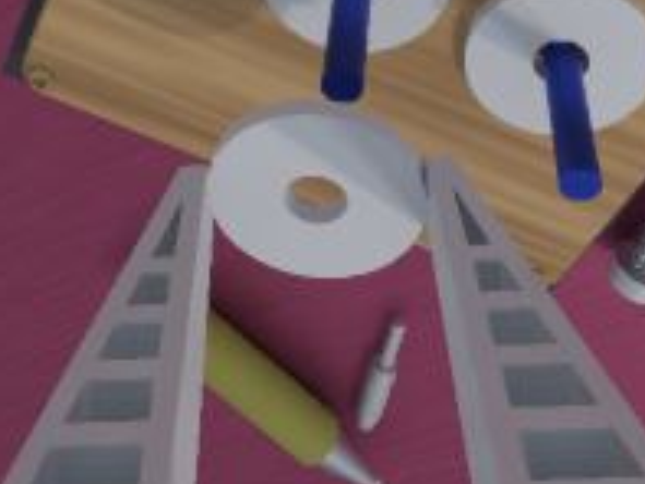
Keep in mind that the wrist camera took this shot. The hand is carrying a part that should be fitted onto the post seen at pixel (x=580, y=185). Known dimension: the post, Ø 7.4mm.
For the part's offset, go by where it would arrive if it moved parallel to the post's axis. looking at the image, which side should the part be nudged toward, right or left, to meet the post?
right
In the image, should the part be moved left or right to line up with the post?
Right
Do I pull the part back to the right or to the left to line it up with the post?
right
